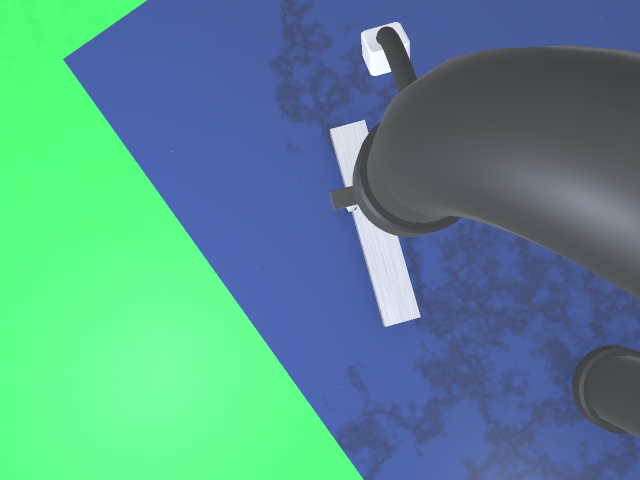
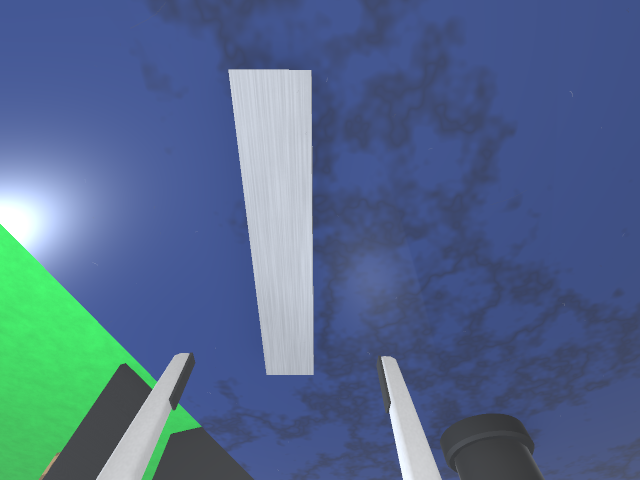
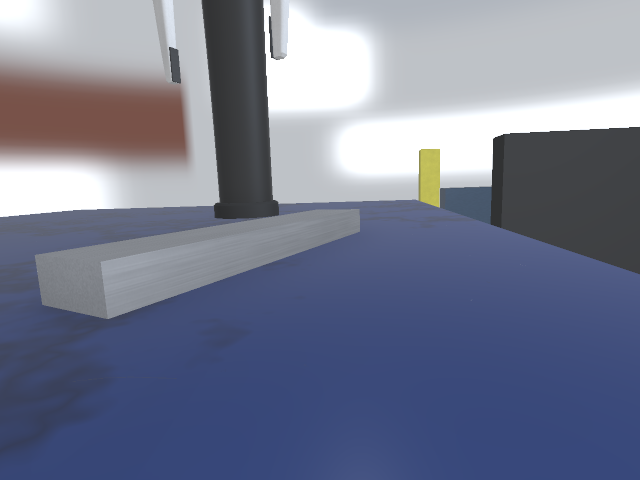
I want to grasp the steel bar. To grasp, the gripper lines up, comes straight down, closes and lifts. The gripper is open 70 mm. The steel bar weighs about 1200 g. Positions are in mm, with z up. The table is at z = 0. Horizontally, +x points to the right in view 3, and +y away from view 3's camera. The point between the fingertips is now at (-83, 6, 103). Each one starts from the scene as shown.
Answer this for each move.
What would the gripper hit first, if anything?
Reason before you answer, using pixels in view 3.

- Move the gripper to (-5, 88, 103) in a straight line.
Path of the gripper's tip: (221, 71) to (352, 100)
Height above the table: 103 mm to 103 mm
Nothing is in the way.
Answer: Nothing

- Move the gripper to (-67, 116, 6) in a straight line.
Path of the gripper's tip: (221, 71) to (281, 225)
Height above the table: 103 mm to 6 mm
After 128 mm, a finger hits the steel bar at (314, 212).
Answer: The steel bar

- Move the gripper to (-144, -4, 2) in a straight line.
Path of the gripper's tip: (221, 71) to (121, 261)
Height above the table: 103 mm to 2 mm
After 99 mm, a finger hits the steel bar at (185, 232).
Answer: The steel bar
